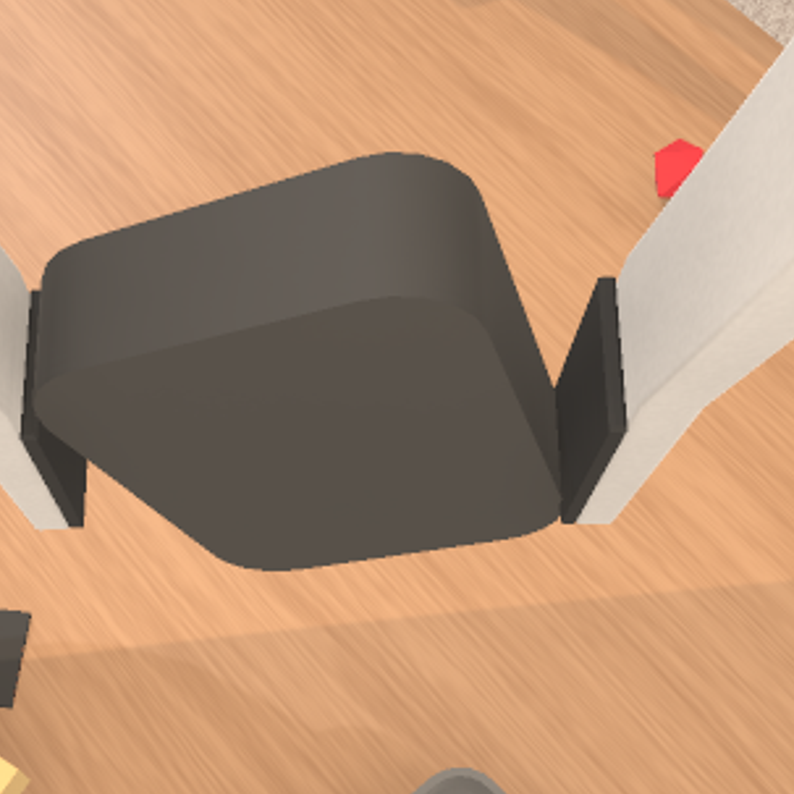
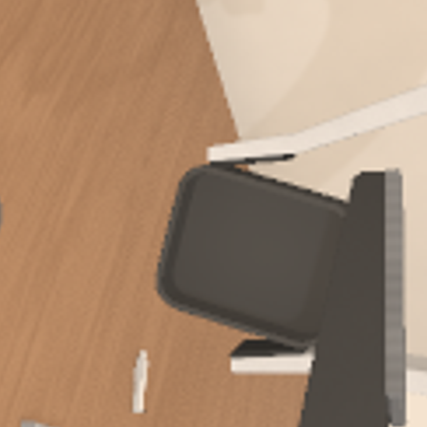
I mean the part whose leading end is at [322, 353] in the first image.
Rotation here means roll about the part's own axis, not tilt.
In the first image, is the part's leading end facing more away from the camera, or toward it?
away

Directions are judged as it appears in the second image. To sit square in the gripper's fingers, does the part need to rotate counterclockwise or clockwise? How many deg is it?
21° counterclockwise
